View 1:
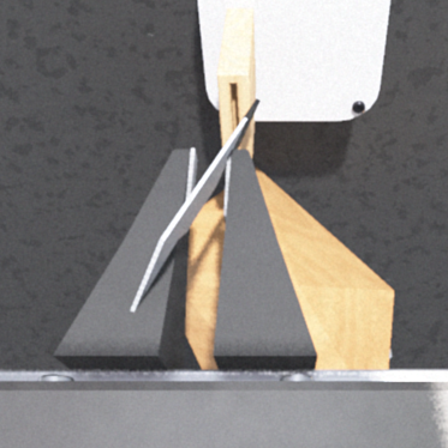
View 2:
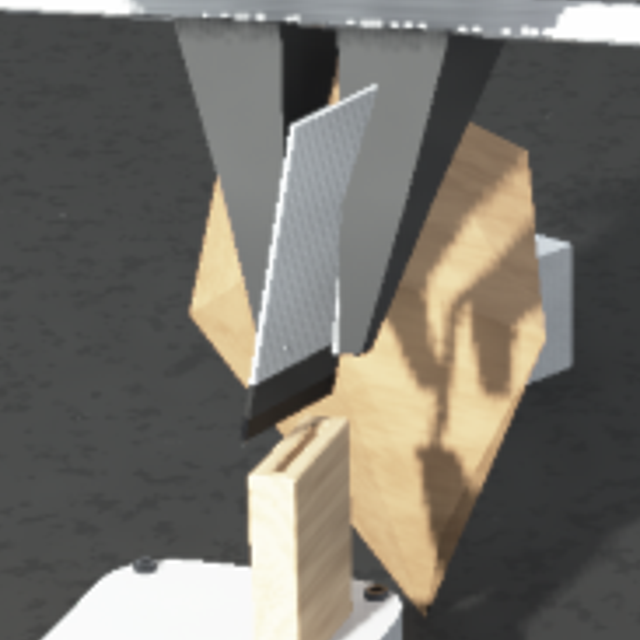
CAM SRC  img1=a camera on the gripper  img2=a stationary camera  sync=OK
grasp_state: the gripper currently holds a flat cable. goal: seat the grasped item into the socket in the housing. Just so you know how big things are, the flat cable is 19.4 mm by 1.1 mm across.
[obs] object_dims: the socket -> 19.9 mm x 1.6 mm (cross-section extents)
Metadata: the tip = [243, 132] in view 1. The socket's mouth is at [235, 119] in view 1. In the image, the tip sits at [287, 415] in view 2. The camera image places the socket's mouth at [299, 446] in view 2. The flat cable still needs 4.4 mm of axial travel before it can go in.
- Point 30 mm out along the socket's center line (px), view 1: [226, 210]
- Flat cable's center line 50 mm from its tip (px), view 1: [153, 268]
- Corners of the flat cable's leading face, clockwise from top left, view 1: [256, 98], [260, 100], [230, 165], [226, 163]
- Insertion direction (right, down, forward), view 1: [0.00, -0.65, 0.76]
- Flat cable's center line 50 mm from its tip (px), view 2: [336, 123]
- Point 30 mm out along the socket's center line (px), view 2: [295, 251]
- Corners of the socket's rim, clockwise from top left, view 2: [316, 421], [326, 422], [282, 471], [272, 470]
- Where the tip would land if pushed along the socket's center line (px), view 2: [288, 443]
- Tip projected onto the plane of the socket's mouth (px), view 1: [244, 121]
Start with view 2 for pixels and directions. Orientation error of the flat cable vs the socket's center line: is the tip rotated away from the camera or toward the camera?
Away
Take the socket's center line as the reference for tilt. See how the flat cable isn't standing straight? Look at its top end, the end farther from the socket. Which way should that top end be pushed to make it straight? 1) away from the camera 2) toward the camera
1
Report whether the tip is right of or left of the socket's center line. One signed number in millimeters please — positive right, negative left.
-1.7
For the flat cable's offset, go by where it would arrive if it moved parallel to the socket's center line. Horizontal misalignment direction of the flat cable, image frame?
left
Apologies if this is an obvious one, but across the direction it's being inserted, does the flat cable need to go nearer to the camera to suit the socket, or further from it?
nearer
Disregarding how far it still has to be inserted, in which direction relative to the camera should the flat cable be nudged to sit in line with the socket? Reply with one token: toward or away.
toward
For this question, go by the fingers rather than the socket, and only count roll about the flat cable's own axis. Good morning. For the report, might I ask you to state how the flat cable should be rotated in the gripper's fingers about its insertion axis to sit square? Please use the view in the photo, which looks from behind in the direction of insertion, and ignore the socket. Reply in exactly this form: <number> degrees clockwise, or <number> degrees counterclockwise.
24 degrees counterclockwise
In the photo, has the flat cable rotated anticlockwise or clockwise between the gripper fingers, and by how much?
It has rotated 24° clockwise between the fingers.
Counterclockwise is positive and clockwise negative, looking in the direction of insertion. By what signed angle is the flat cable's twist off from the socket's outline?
-22°
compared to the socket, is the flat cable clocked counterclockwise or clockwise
clockwise
